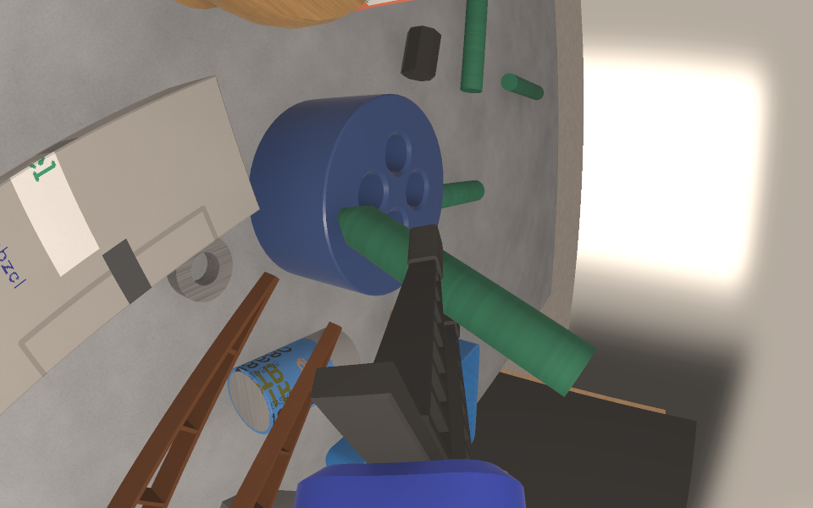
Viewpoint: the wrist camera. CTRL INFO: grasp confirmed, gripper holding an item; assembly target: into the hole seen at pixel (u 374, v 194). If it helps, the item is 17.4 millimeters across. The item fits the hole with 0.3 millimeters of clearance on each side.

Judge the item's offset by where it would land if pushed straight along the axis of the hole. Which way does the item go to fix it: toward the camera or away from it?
Away from the camera, 20 mm.
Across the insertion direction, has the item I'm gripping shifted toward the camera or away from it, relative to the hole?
It has shifted toward the camera.
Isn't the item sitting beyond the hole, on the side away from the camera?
No
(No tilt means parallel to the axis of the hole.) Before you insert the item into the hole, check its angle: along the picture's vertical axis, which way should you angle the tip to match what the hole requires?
Down
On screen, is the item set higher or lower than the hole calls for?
lower
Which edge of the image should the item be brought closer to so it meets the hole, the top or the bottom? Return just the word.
top
